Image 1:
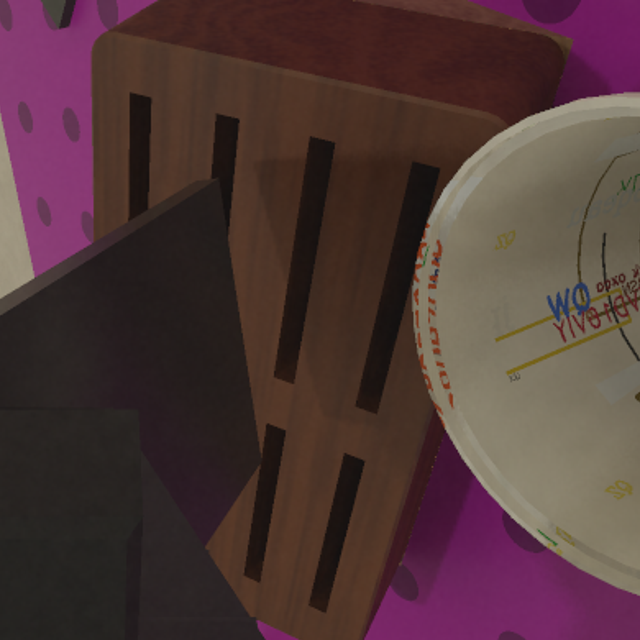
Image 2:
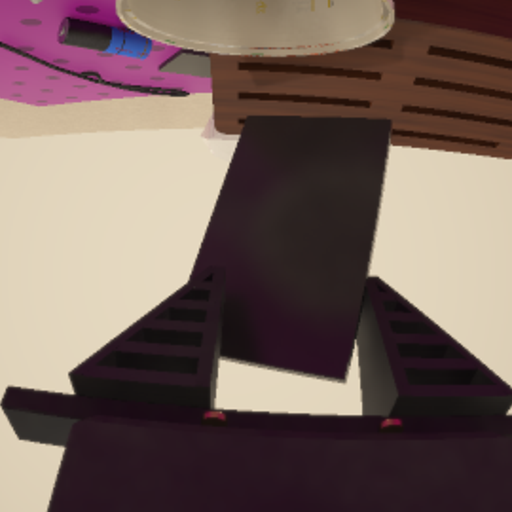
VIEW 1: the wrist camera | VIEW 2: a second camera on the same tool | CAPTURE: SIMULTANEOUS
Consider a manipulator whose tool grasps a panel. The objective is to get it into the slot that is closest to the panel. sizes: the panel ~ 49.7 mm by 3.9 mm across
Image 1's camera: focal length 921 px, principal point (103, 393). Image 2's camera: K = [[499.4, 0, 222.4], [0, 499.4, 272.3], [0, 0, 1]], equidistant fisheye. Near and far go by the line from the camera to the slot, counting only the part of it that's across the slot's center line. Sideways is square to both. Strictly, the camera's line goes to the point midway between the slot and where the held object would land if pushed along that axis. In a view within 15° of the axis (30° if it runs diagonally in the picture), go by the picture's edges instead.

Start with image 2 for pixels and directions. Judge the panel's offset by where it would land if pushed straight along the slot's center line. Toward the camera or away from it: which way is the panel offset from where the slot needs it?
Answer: Away
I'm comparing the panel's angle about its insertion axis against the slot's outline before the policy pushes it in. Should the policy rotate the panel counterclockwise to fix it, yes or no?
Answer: No.
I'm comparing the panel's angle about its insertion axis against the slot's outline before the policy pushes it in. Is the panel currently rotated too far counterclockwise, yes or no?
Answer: Yes.
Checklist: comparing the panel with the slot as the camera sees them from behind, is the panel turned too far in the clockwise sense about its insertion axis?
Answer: No
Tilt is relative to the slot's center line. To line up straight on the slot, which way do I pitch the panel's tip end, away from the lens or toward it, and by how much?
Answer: Toward the lens, 6.6°
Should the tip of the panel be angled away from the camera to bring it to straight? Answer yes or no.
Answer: no
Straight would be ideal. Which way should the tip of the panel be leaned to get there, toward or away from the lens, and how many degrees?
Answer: Toward the lens, 6.6°
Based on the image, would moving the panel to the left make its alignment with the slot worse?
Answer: No
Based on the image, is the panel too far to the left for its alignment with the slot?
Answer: No
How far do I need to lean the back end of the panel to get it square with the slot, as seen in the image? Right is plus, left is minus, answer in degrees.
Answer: 12.4°
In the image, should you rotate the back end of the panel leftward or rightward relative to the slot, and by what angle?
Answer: Rightward, 12.4°
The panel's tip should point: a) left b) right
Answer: a
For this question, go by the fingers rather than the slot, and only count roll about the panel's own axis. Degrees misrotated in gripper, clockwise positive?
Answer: -18.9°
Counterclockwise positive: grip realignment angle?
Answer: -18.9°
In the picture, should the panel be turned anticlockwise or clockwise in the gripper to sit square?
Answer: clockwise
